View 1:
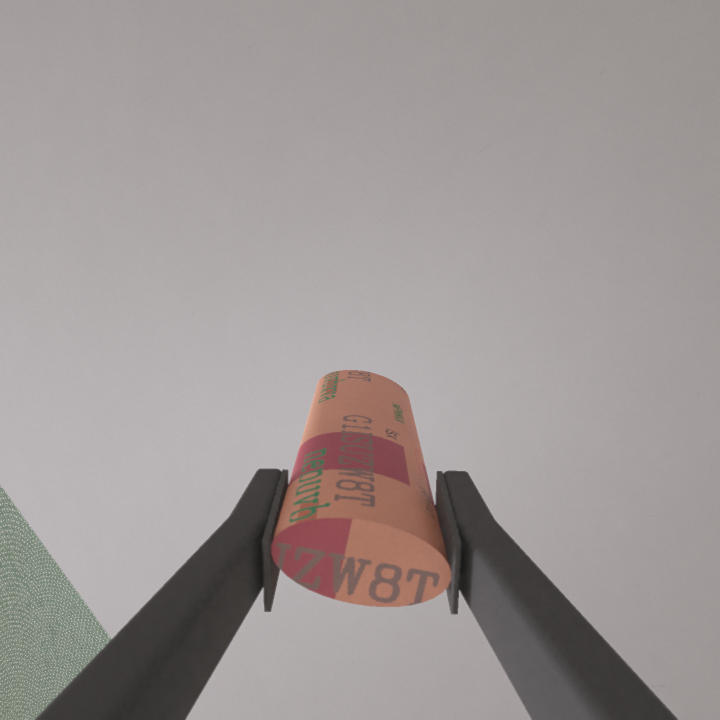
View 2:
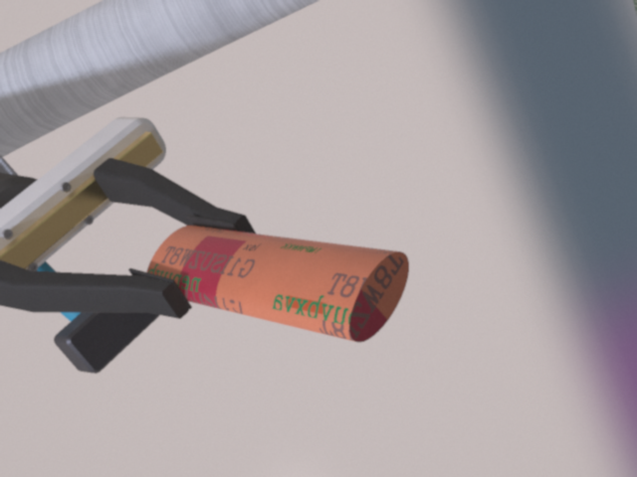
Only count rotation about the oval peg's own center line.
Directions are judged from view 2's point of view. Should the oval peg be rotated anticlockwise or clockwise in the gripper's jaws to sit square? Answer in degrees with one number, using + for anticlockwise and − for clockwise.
-11

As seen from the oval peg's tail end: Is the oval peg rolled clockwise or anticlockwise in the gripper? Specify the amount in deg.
11° clockwise

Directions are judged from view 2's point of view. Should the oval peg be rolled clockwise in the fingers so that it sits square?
yes

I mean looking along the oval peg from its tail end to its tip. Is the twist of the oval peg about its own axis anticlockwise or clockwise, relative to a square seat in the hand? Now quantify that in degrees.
11° clockwise
